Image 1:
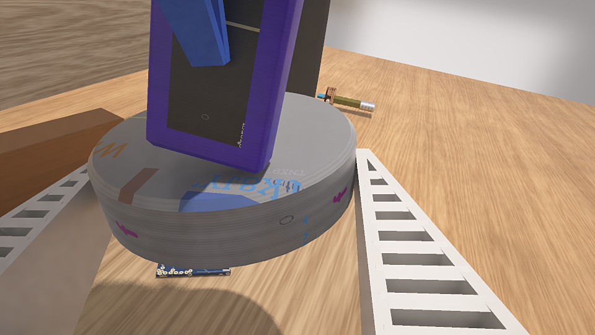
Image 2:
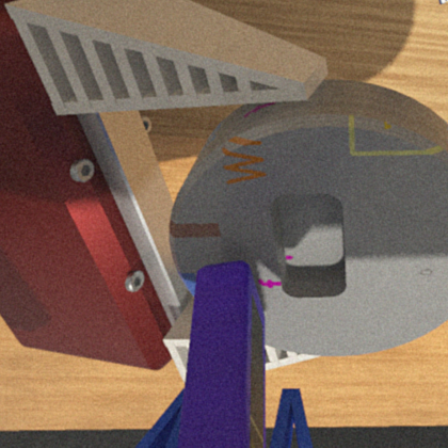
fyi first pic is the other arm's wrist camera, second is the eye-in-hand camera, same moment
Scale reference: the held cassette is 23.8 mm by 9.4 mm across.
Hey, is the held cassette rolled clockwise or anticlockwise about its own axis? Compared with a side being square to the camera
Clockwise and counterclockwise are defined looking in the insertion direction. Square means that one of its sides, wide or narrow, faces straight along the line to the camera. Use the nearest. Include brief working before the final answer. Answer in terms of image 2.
Across its tip, its midline runs from [217, 292] to [251, 287]
Square to the camera, that would run from [216, 291] to [251, 289]
So it's rolled about 11° anticlockwise
Answer: Anticlockwise

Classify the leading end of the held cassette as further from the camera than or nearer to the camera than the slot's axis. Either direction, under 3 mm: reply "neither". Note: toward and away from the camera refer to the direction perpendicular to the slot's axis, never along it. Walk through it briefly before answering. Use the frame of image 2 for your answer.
Image 2: tip at [234, 290], slot at [310, 249]
Image 1: tip at [210, 153], slot at [210, 134]
Let g be the gap along the axis, d the offset away from image 2's camera, and s the offset to the right in image 2
s ≈ -13.1 mm
In image 2 it looks 9.2 mm out along the axis: 0.71 g + 0.7 d + 0.07 s = 9.2
In image 1 it looks -3.8 mm out along the axis: 0.92 g - 0.27 d + 0.3 s = -3.8
Solving: g = 3.4 mm, d = 11.0 mm
Answer: Further

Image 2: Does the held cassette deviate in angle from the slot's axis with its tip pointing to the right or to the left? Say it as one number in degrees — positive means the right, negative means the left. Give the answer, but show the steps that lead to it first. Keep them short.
Tip at [234, 290]
20 mm back along its center line: [229, 399]
If it were straight, that would be at [205, 389]
The difference has a component of 24.9 px to the right
At about 6.13 px/mm, that's 24.9 / 6.13 = 4.1 mm
Its back end leans asin(4.1 / 20) = 12° that way, so its tip points to the left
Answer: -12

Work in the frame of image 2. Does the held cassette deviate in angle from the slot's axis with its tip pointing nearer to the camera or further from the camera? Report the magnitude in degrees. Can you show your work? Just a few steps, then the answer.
If it were straight, the held cassette would be seen about 51° from end-on
It's seen about 61° from end-on
Its back end leans 61 - 51 = 10° further from the camera, so its tip points nearer to the camera
Answer: 10° nearer
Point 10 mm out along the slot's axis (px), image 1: [202, 96]
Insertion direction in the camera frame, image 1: [0.04, 0.86, 0.51]
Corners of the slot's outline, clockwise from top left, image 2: [268, 194], [342, 193], [347, 296], [283, 298]
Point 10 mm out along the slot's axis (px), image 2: [305, 289]
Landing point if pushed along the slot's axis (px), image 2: [238, 277]
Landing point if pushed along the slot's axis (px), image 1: [213, 168]

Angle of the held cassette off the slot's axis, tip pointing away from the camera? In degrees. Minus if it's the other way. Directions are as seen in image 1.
-2

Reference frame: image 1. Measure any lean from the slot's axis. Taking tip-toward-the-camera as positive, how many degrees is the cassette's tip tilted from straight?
2 degrees

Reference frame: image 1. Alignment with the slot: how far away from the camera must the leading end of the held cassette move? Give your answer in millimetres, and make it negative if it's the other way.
17.1

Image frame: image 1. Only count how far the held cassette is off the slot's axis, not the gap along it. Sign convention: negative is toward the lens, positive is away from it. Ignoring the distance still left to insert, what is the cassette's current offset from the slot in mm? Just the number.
-17.1
